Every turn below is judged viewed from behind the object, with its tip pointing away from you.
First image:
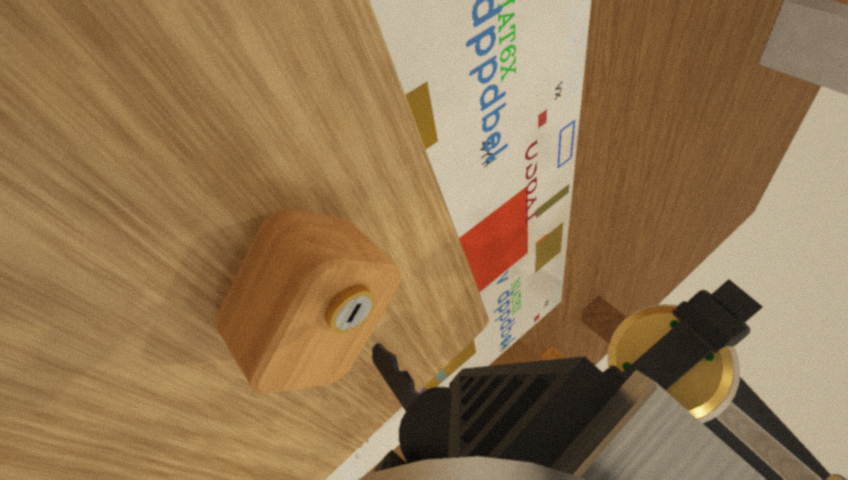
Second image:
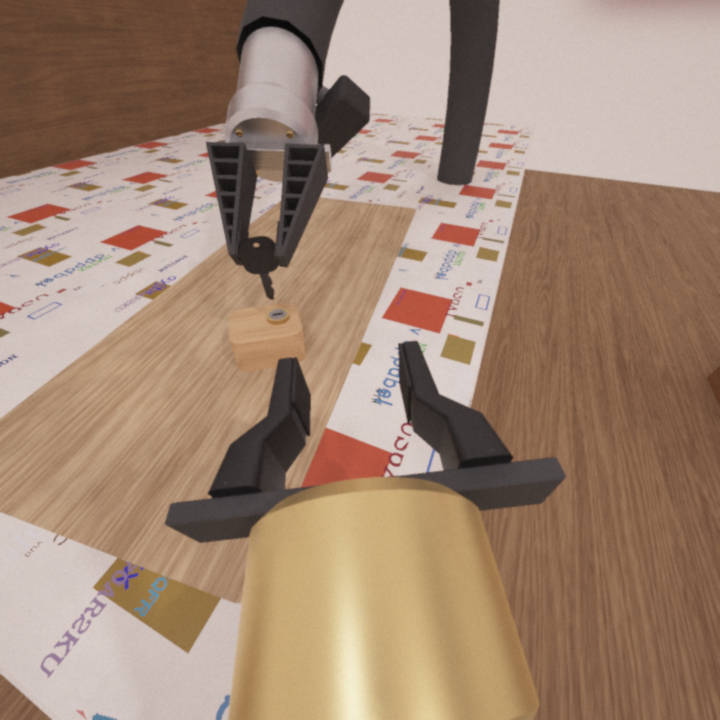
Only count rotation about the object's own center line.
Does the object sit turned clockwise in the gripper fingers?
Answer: no
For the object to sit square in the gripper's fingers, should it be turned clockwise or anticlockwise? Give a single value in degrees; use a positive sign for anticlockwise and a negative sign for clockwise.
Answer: -17.2
